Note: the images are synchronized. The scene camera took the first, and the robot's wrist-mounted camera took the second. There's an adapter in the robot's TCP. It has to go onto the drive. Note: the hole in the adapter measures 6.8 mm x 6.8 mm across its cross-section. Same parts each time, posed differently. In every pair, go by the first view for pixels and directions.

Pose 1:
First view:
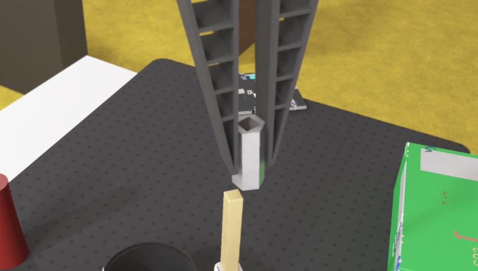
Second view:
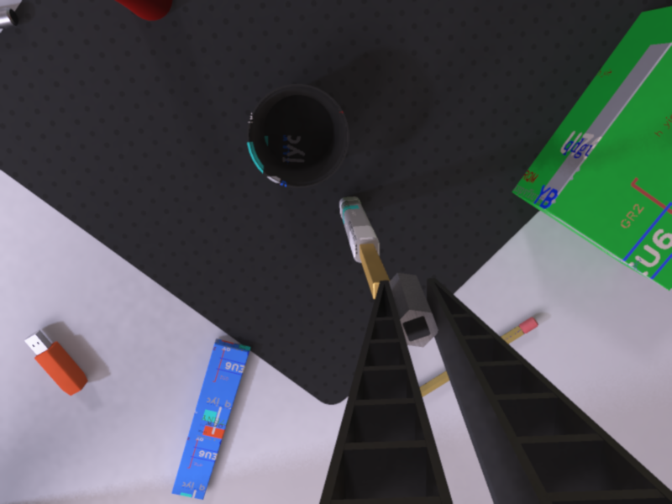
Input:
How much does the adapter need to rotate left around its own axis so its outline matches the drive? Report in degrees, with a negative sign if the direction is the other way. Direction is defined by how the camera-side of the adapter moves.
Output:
+19

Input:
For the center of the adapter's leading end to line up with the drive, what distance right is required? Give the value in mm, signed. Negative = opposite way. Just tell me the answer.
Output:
-5.5

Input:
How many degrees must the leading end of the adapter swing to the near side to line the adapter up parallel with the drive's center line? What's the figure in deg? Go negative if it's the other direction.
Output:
+2

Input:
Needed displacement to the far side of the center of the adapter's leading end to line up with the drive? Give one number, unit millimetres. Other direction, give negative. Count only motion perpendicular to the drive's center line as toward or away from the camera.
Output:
-4.6

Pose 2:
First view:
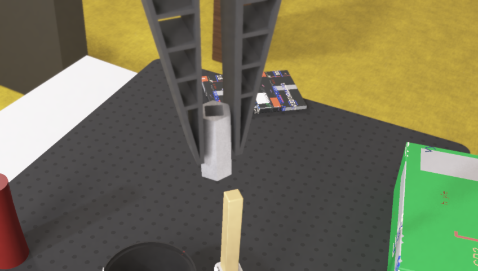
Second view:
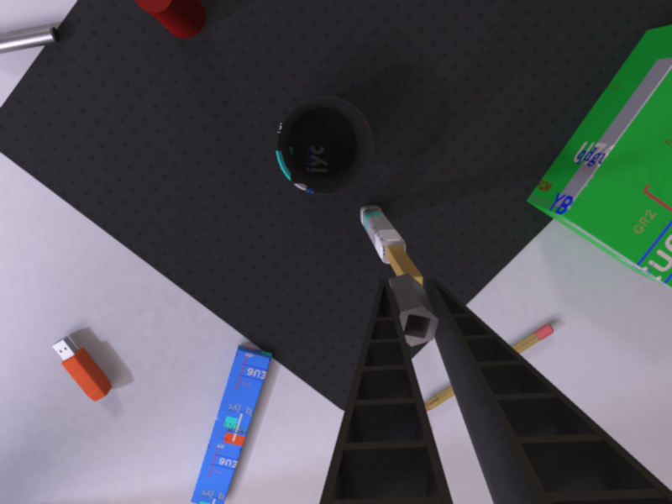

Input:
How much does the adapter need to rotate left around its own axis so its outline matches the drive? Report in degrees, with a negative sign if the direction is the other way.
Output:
-15

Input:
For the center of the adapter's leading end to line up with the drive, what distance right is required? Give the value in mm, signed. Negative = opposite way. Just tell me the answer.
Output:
+7.4

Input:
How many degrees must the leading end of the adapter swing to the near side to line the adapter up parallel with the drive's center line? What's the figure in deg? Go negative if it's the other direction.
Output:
+2

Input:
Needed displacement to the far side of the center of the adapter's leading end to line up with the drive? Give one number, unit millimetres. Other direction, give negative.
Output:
-0.5

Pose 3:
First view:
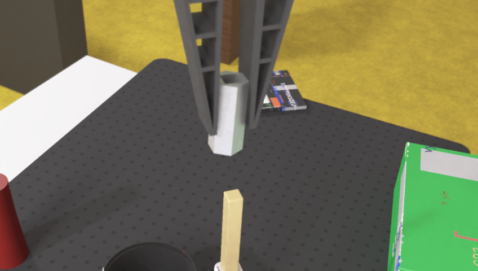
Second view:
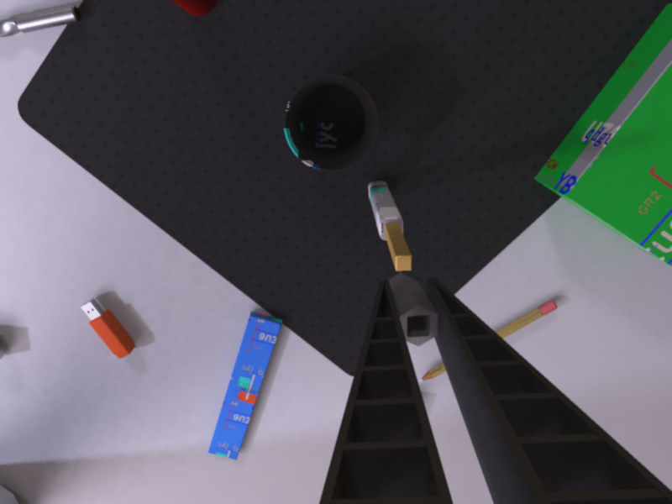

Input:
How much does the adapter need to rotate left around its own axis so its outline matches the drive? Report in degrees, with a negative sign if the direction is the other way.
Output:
0

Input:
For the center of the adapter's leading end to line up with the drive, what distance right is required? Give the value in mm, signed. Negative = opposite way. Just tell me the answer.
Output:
+4.3

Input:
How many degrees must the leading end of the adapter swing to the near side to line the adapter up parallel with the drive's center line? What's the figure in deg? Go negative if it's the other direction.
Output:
-4

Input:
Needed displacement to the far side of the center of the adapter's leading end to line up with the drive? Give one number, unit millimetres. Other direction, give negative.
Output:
+1.3
